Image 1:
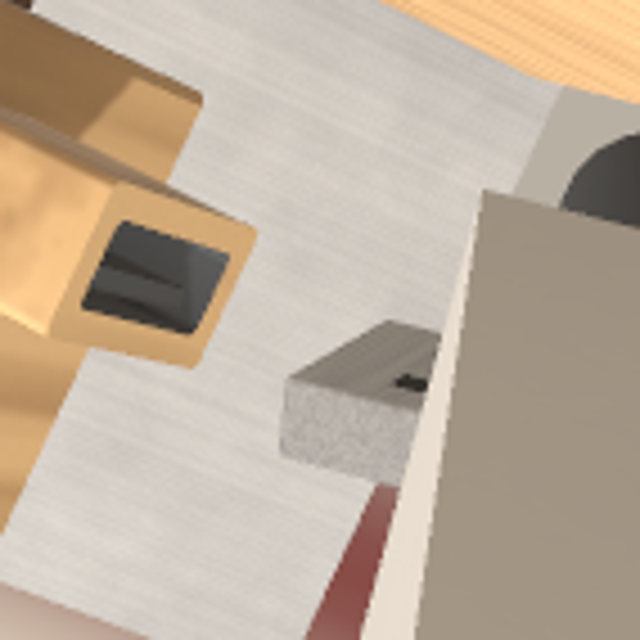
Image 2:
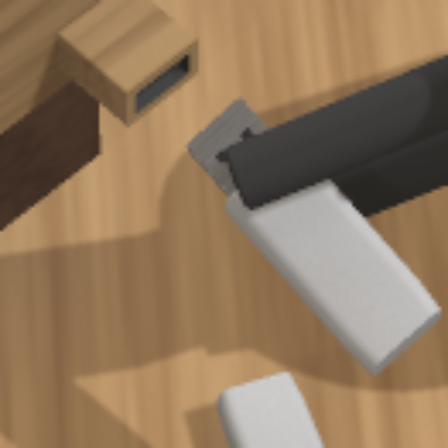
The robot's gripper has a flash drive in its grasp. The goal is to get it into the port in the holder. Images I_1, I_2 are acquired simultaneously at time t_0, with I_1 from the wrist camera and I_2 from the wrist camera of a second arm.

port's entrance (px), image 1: [158, 280]
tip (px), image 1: [333, 384]
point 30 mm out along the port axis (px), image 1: [617, 515]
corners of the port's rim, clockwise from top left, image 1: [120, 218], [232, 254], [193, 337], [77, 308]
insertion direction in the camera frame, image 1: [-0.85, -0.40, 0.34]
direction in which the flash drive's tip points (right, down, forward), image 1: [-0.93, -0.22, 0.29]
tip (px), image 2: [214, 124]
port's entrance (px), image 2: [162, 83]
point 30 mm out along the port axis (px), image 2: [288, 191]
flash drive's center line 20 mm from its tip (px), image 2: [292, 213]
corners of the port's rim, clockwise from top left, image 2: [134, 94], [190, 52], [189, 73], [135, 115]
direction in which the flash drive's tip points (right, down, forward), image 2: [-0.64, -0.76, 0.12]
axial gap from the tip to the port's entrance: 0.0124 m
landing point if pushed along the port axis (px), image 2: [162, 80]
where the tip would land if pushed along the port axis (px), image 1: [152, 291]
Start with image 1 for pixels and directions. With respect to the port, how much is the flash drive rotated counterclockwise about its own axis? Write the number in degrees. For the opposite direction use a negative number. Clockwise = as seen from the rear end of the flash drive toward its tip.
21
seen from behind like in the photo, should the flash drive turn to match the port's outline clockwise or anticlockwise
clockwise
